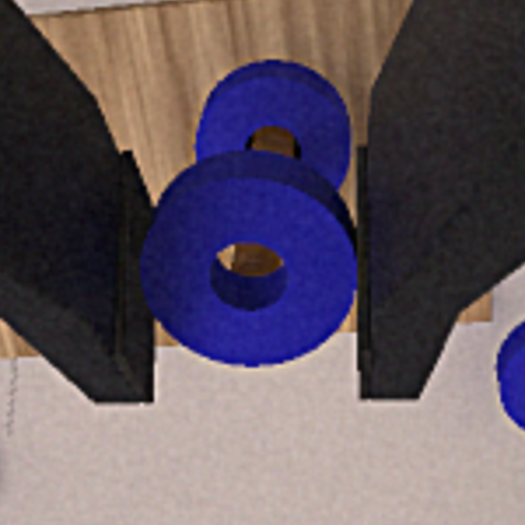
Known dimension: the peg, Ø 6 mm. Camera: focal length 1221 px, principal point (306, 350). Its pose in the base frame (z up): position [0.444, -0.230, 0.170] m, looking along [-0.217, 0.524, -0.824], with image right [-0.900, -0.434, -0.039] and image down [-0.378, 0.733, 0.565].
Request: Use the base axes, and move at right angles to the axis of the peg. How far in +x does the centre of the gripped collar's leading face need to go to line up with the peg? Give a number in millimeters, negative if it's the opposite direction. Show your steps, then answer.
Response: Move right ≈ 0.8 mm, along [-0.96, -0.29, 0.00]
Move away from the camera ≈ 10.7 mm, along [-0.29, 0.96, 0.00]
x: 0.8 × -0.96 + 10.7 × -0.29 = -3.9 mm
Answer: -3.9
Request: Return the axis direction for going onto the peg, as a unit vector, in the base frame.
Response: [0.00, 0.00, -1.00]
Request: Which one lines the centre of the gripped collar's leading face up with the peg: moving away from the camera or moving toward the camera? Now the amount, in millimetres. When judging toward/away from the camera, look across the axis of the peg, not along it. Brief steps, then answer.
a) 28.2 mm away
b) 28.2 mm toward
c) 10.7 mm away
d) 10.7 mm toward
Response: Leading end at (252, 244), peg at (254, 284)
Gap along the axis ≈ 9.2 mm
Pushed straight on, it lands at (258, 204)
Its miss has a component of 79.8 px toward the camera
Scale that way ≈ 7.49 px/mm
Offset = 79.8 / 7.49 = 10.7 mm
Answer: c
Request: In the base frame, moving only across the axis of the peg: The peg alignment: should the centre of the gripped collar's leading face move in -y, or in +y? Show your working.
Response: Move right ≈ 0.8 mm, along [-0.96, -0.29, 0.00]
Move away from the camera ≈ 10.7 mm, along [-0.29, 0.96, 0.00]
y: 0.8 × -0.29 + 10.7 × 0.96 = 10.0 mm
Answer: +y
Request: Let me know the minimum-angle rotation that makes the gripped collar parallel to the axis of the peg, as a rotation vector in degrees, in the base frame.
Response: [-1, 1, 0]
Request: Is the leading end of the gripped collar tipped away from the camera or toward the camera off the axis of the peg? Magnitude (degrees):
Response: Away, 1°
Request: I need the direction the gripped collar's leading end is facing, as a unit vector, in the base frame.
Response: [0.02, 0.02, -1.00]
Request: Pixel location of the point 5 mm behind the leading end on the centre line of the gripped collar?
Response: (249, 267)
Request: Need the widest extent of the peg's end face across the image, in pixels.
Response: 51 px
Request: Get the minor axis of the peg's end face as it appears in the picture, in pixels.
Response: 43 px
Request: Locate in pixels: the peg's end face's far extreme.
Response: (250, 305)
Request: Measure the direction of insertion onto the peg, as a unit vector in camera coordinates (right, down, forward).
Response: [0.04, -0.57, 0.82]
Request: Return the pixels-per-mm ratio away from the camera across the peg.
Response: 7.2
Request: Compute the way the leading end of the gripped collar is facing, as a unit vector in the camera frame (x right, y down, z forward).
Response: [0.02, -0.56, 0.83]
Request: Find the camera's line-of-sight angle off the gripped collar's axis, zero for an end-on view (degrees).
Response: 29°
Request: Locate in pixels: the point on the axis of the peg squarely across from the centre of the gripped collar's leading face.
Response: (247, 327)
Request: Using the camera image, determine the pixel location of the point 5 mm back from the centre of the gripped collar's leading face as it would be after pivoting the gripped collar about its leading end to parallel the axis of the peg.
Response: (248, 268)
